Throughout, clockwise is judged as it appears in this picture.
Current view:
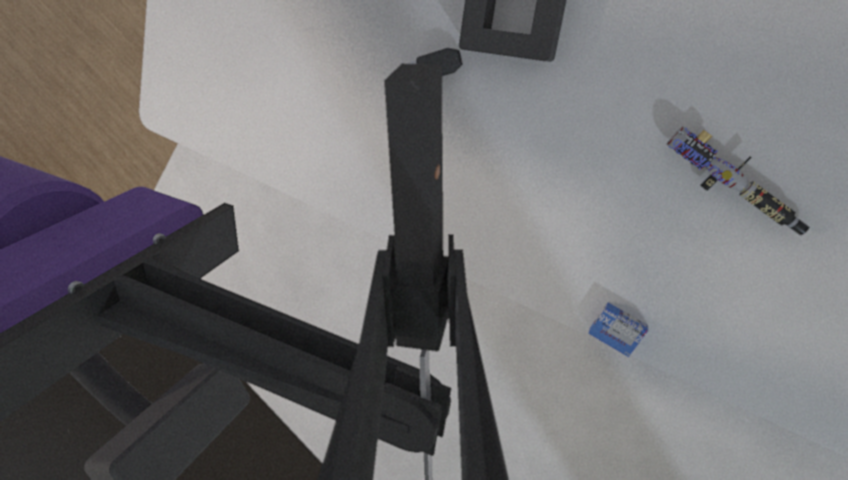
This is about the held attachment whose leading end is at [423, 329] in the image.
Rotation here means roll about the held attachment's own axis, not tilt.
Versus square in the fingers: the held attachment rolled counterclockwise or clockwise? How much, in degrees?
Clockwise, 11°
